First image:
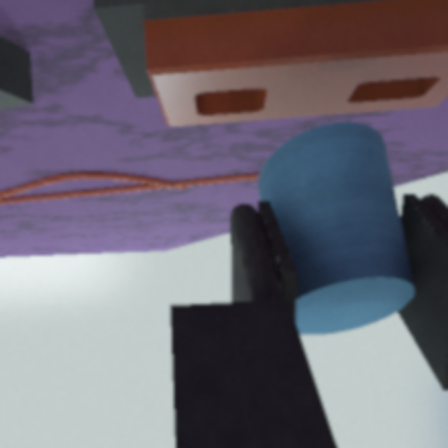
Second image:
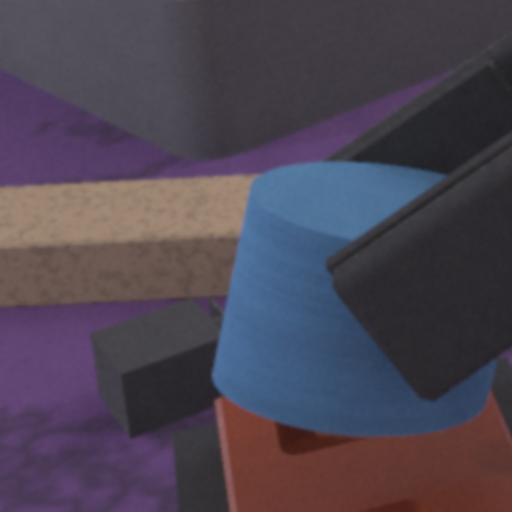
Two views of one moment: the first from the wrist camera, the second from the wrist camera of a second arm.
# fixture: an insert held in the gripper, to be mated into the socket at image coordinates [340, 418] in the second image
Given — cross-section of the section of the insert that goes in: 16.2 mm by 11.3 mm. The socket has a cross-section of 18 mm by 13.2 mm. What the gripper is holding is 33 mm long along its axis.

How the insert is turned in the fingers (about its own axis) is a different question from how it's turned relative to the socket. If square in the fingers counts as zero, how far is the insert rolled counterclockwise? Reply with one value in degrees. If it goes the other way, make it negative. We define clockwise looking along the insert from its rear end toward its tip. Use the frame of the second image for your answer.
0

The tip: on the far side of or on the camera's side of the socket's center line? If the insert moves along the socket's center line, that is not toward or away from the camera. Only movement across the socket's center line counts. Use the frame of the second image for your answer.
camera's side

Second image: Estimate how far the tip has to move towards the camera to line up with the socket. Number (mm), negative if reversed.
-15.2

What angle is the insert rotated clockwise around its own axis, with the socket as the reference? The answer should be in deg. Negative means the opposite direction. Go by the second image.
4

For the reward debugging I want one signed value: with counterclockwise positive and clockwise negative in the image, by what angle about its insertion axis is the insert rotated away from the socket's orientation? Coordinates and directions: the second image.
-4°

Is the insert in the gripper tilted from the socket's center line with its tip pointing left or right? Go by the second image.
left

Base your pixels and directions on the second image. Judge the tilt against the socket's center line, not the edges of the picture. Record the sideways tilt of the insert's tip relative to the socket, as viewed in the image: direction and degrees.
Left, 17°
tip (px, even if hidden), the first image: [314, 142]
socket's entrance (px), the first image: [230, 102]
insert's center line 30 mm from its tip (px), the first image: [340, 295]
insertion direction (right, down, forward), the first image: [-0.06, -1.00, 0.01]
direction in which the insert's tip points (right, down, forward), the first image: [-0.10, -0.95, 0.29]
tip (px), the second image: [344, 424]
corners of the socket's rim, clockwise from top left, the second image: [271, 408], [394, 380], [410, 428], [281, 458]
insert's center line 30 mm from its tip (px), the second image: [389, 222]
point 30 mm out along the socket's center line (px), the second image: [318, 227]
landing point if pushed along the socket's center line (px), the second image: [350, 479]
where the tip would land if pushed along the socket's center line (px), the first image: [311, 97]
